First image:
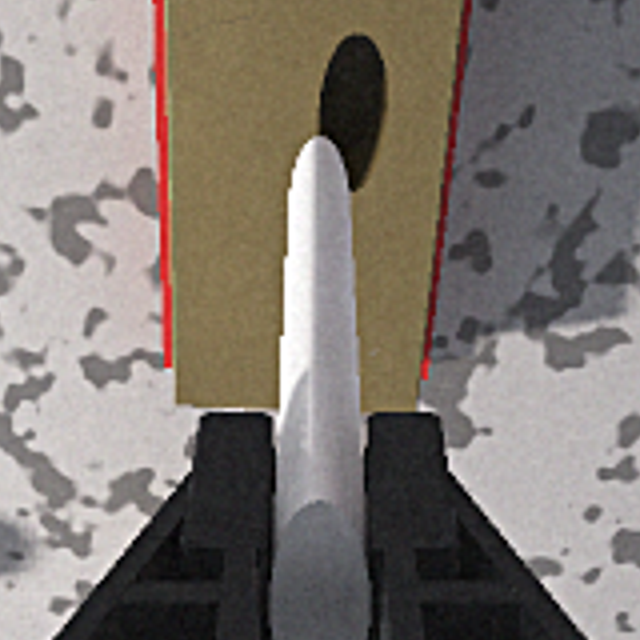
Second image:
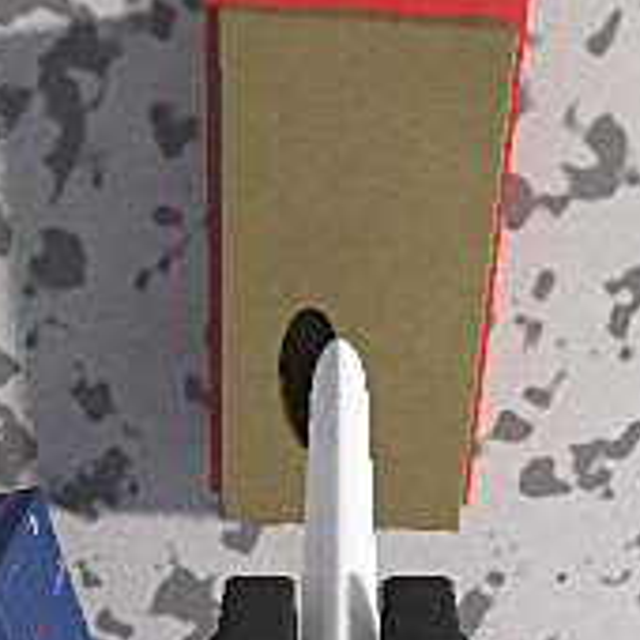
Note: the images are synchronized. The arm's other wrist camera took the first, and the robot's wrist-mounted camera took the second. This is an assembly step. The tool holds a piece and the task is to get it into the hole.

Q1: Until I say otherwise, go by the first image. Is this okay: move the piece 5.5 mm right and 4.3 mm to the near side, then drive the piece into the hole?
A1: Not yet. Turn the piece 3 deg clockwise, as seen from its back end. Then make that move, and push it straight in.

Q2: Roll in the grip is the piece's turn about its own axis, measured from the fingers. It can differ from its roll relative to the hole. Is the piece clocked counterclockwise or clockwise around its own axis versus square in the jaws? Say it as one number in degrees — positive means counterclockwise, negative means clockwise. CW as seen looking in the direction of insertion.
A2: 0
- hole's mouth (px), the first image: (353, 116)
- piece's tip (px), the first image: (319, 216)
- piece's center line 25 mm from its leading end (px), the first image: (319, 293)
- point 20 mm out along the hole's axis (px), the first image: (356, 165)
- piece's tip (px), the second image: (338, 412)
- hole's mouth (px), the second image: (308, 380)
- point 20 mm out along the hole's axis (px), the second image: (305, 424)
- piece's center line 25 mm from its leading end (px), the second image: (338, 487)
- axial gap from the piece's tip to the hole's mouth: 27.0 mm
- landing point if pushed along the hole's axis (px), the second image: (339, 354)
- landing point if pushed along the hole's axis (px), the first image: (319, 145)
